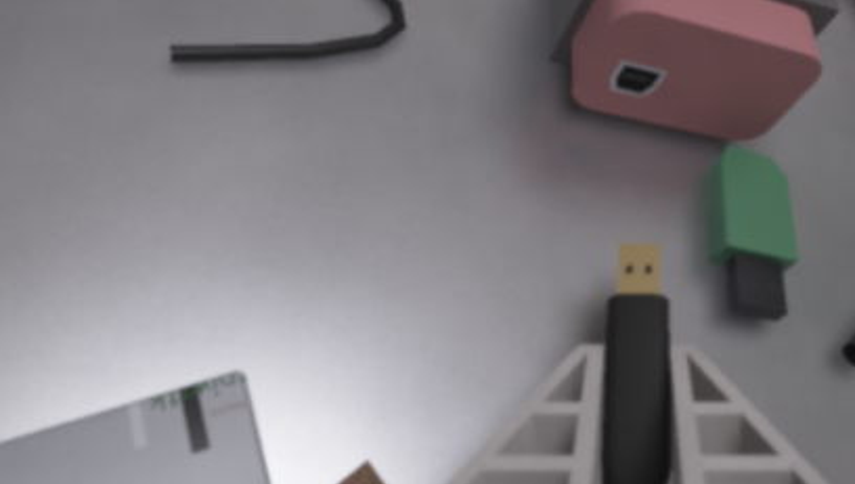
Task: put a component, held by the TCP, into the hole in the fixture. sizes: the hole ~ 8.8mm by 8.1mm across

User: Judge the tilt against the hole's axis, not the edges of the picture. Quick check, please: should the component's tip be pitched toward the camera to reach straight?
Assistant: Yes
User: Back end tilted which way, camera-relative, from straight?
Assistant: Toward the camera.
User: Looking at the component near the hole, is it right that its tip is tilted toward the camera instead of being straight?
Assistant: No
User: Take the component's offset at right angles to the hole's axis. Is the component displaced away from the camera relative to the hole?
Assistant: Yes
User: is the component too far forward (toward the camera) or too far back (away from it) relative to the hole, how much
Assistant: too far back, 2.4 mm
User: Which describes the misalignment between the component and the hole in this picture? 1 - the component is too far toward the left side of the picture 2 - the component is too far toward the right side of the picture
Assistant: 1
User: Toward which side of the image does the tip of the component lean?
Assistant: Right
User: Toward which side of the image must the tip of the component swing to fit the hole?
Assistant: Left
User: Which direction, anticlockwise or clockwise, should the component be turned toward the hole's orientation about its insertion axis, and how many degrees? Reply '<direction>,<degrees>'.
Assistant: clockwise,24
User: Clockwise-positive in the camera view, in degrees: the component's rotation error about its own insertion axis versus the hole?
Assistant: -24°
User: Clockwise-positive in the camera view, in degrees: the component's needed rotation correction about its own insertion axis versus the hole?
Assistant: 24°
